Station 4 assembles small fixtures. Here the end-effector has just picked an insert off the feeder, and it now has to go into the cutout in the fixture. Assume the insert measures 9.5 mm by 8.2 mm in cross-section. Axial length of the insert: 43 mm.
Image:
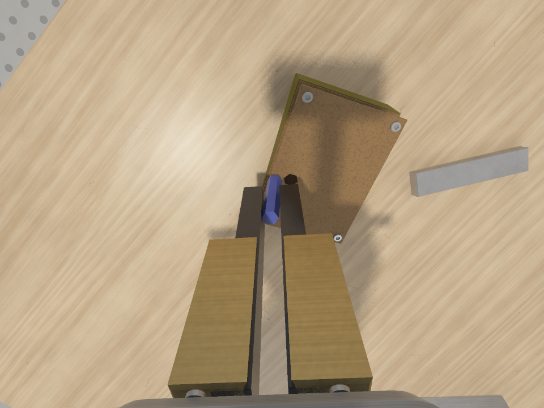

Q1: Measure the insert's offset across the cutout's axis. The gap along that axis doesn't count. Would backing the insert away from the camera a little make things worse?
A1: No

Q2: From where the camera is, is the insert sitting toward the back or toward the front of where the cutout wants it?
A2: front

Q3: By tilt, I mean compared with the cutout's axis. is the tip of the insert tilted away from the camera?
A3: no

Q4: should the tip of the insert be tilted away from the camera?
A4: yes

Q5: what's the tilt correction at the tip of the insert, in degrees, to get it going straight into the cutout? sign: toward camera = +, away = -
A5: -2°

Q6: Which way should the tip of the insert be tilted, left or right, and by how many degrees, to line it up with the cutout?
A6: Left, 4 degrees

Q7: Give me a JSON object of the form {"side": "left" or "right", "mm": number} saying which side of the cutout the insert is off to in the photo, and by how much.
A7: {"side": "left", "mm": 10.7}

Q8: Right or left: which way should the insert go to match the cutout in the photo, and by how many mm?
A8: Right, 10.7 mm

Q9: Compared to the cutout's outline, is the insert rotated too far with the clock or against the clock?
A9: against

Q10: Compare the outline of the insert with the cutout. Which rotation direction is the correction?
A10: Clockwise
